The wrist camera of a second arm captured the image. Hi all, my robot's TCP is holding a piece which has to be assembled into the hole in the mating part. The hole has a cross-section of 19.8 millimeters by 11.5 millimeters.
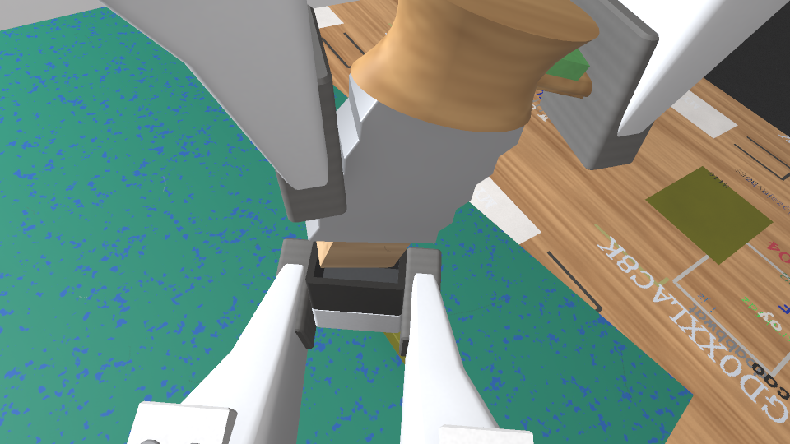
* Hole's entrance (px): [358, 259]
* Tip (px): [353, 251]
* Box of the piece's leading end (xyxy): [315, 234, 390, 267]
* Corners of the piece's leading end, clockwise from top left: [315, 234], [382, 236], [390, 267], [320, 267]
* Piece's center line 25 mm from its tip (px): [394, 182]
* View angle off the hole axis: 33 degrees
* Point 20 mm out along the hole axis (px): [355, 206]
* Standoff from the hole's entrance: 5.7 mm
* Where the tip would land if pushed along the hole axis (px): [354, 264]
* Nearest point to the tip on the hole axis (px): [357, 245]
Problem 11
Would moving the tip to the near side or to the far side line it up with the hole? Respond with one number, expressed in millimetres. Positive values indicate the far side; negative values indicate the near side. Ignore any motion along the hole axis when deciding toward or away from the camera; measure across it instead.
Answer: 1.4
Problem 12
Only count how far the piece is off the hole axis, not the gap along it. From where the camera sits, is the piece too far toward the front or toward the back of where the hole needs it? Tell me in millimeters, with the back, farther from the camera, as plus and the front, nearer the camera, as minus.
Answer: -1.4 mm
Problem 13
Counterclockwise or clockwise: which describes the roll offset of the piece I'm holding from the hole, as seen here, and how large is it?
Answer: Counterclockwise, 17°.
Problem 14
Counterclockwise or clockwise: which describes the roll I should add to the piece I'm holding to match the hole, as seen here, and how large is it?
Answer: Clockwise, 17°.
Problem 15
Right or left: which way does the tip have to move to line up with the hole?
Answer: Right
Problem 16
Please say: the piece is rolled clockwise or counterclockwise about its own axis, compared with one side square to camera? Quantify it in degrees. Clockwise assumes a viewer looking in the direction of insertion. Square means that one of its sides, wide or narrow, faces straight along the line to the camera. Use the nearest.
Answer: 36 degrees counterclockwise
